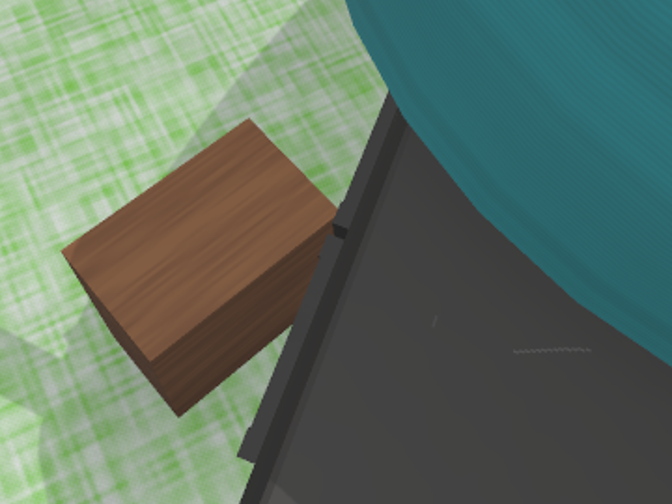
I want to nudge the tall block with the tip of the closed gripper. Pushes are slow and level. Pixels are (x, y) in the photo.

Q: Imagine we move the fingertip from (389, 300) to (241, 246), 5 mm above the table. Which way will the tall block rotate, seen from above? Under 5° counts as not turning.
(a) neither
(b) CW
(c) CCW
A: c
